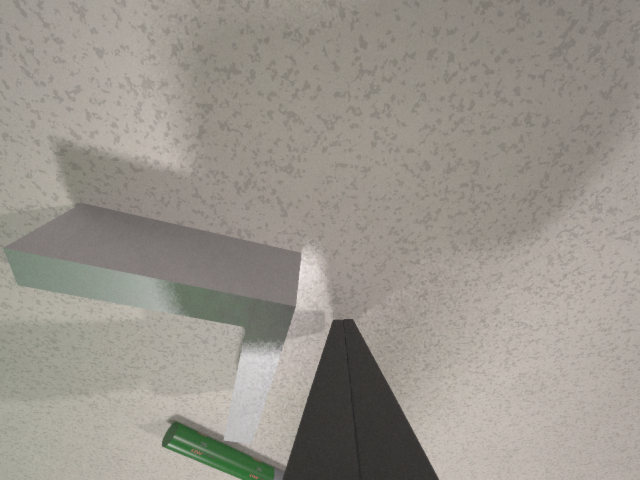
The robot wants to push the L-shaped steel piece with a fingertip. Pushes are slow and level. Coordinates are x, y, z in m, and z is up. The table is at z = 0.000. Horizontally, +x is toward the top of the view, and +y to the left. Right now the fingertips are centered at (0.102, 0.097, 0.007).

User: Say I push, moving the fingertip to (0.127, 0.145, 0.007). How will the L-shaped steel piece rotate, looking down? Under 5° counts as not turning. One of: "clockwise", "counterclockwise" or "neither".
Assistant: counterclockwise

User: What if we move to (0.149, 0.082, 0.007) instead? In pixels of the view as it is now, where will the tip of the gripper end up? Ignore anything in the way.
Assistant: (383, 253)

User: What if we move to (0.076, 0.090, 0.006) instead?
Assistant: (354, 358)

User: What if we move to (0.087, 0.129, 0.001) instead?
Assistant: (284, 338)
